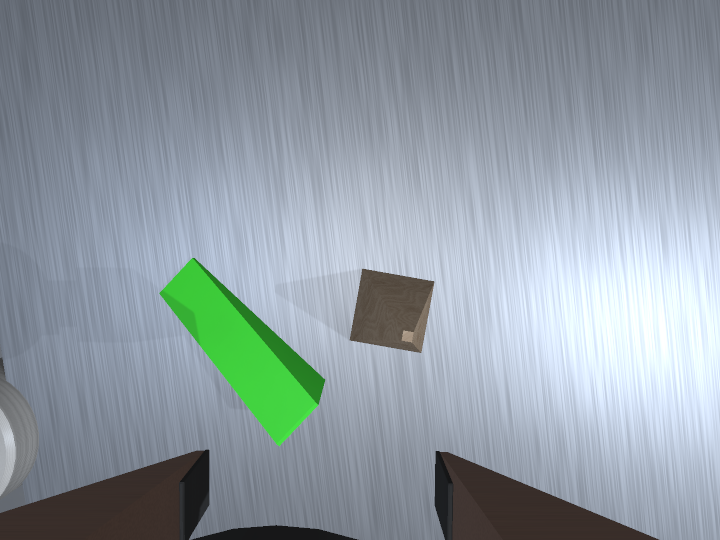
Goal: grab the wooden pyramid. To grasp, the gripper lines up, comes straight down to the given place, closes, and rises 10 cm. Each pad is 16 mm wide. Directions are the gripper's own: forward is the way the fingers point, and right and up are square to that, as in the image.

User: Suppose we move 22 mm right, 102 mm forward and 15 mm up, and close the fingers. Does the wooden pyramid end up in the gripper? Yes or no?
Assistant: Yes
